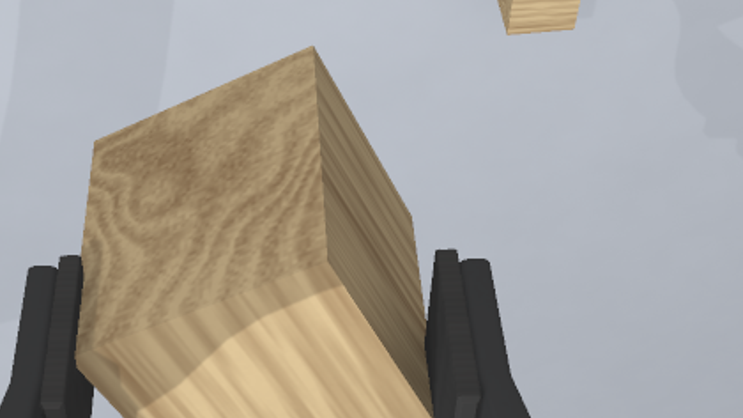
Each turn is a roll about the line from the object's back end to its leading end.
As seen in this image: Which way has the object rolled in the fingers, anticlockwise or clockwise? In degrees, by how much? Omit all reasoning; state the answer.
27 degrees anticlockwise
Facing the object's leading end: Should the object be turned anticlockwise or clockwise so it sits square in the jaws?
Anticlockwise
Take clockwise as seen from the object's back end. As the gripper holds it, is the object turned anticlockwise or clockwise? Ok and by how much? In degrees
27 degrees anticlockwise
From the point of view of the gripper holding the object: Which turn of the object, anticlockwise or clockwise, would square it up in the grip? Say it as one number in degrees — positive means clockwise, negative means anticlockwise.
27
